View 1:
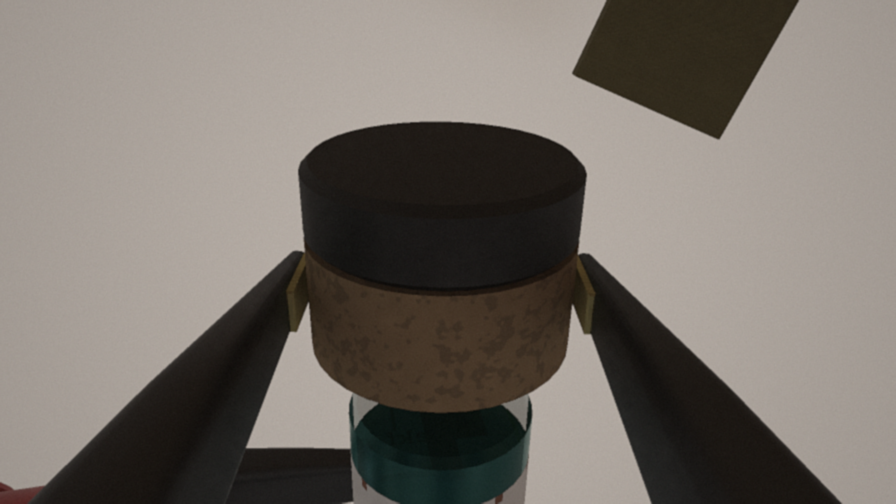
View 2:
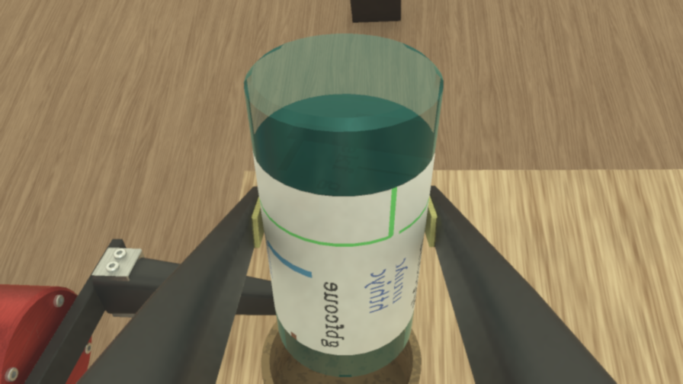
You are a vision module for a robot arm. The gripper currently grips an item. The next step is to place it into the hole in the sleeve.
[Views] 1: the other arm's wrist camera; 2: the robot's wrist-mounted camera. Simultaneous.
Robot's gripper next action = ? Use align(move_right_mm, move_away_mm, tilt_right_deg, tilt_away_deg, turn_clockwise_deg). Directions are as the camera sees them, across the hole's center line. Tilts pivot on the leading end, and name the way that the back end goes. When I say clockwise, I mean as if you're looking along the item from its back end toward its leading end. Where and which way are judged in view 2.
align(-1.5, -0.3, 0, 0, 0)
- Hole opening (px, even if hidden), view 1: x=440, y=330
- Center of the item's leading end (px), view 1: x=440, y=397
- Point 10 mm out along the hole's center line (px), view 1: x=439, y=365
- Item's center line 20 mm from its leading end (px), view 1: x=439, y=458
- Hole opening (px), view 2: x=341, y=354
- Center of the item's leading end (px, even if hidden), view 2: x=344, y=319
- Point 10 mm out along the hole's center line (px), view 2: x=340, y=338
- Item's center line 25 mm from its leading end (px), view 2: x=344, y=271
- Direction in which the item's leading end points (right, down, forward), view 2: [0.01, 0.77, 0.64]
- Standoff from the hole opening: 20.7 mm
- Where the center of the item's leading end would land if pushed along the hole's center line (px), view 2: x=345, y=353
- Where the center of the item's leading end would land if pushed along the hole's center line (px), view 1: x=442, y=327
